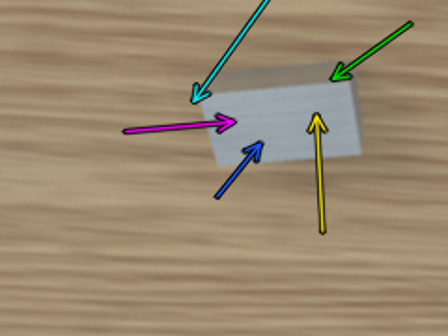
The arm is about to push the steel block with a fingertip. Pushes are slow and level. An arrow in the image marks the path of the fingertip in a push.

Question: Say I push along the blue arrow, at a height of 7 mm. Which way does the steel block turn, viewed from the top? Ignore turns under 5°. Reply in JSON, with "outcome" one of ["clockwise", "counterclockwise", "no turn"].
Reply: {"outcome": "clockwise"}
